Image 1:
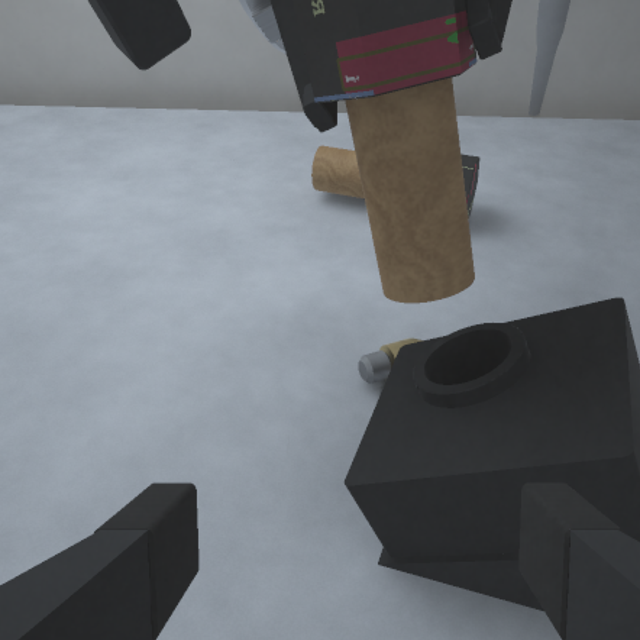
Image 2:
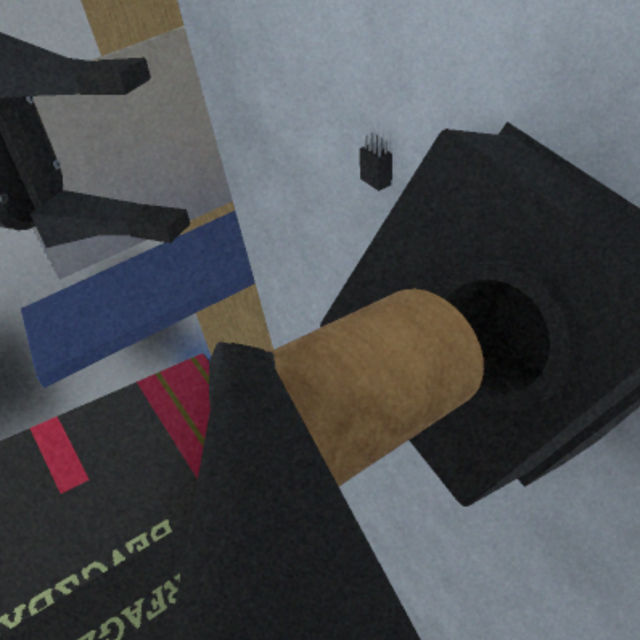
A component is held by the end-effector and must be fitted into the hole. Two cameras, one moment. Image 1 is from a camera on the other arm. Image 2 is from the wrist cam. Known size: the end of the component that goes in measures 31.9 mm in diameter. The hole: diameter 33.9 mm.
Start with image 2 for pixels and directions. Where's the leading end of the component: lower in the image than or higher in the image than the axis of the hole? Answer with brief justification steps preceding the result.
Leading end at [425, 347], hole at [488, 337]
Gap along the axis ≈ 32.3 mm
Pushed straight in, it lands at [493, 330]
Its miss has a component of 5.2 px toward the top of the picture
Scale that way ≈ 3.51 px/mm
Offset = 5.2 / 3.51 = 1.5 mm
Answer: higher

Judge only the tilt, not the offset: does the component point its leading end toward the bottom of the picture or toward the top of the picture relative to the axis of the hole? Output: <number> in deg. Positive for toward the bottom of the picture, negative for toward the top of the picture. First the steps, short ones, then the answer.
Leading end at [425, 347]
50 mm back along its center line: [274, 432]
If it were straight, that would be at [276, 386]
The difference has a component of 45.0 px toward the bottom of the picture
At about 4.91 px/mm, that's 45.0 / 4.91 = 9.2 mm
Its back end leans asin(9.2 / 50) = 11° that way, so its leading end points toward the top of the picture
Answer: -11

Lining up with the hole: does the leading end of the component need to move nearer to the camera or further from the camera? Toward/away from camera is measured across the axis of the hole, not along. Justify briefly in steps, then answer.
Image 2: leading end at [425, 347], hole at [488, 337]
Image 1: leading end at [428, 283], hole at [466, 355]
Let g be the gap along the axis, d the offset away from image 2's camera, and s the offset downward in image 2
s ≈ -1.5 mm
In image 2 it looks 14.8 mm out along the axis: 0.52 g + 0.86 d + 0.01 s = 14.8
In image 1 it looks 28.2 mm out along the axis: 0.86 g - 0.39 d + 0.32 s = 28.2
Solving: g = 32.3 mm, d = -2.3 mm
Answer: further

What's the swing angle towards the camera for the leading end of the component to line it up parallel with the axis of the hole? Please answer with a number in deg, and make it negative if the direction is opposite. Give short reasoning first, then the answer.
If it were straight, the component would be seen about 37° from end-on
It's seen about 45° from end-on
Its back end leans 45 - 37 = 8° further from the camera, so its leading end points nearer to the camera
Answer: -8
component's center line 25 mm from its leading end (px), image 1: [417, 212]
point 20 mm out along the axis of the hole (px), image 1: [448, 311]
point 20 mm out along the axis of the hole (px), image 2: [448, 347]
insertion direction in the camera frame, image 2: [0.82, -0.10, 0.56]
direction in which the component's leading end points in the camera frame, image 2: [0.82, -0.31, 0.48]
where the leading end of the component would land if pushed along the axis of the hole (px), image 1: [459, 357]

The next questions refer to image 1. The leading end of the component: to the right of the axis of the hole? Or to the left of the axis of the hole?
left

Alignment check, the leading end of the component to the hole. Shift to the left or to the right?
right
